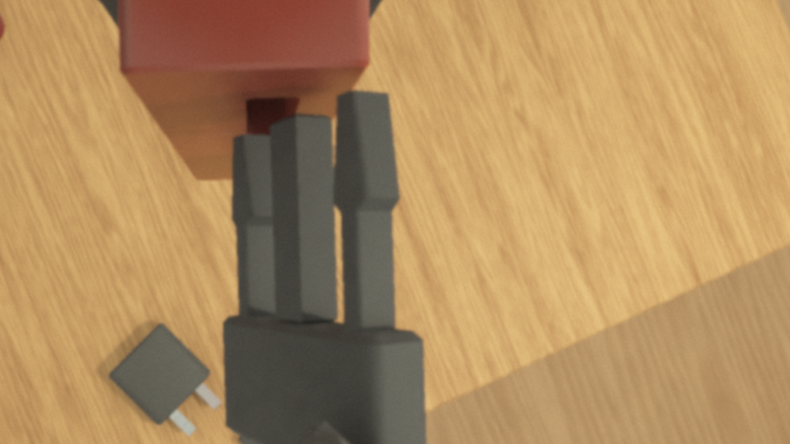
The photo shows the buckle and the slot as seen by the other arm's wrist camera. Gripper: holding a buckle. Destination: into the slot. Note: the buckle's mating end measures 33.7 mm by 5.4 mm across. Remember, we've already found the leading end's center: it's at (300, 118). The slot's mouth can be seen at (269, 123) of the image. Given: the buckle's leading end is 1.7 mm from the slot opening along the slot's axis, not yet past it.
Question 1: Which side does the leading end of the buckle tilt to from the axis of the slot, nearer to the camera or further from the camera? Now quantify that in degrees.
further, 1°
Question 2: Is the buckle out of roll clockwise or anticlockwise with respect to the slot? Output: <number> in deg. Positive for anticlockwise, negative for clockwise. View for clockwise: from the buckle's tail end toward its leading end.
-27
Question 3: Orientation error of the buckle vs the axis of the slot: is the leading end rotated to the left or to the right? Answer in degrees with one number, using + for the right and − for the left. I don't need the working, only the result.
-1
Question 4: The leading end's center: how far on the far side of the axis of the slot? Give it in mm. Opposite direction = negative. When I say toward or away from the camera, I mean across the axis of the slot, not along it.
-12.2
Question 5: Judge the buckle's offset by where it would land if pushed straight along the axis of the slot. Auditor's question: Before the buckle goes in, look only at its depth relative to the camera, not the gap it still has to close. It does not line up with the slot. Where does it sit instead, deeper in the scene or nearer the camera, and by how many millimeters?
Nearer the camera, 12.2 mm
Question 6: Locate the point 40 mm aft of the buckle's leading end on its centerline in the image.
(309, 423)
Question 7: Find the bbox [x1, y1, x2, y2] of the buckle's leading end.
[231, 89, 391, 139]
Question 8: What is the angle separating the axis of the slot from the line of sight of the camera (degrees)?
80°
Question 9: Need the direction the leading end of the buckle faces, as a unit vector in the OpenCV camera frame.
[-0.03, -1.00, -0.01]
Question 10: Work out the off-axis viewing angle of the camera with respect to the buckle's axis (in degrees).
79°
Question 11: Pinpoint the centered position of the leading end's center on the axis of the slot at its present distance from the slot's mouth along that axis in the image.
(269, 135)
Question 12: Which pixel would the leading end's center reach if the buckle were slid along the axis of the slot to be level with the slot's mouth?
(299, 105)
